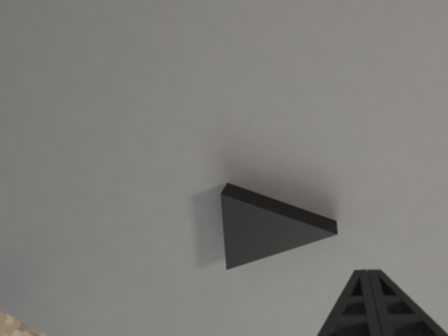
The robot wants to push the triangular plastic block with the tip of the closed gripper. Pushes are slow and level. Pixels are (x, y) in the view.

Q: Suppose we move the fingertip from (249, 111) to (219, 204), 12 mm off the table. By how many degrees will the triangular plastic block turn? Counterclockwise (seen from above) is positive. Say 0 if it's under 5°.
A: 23
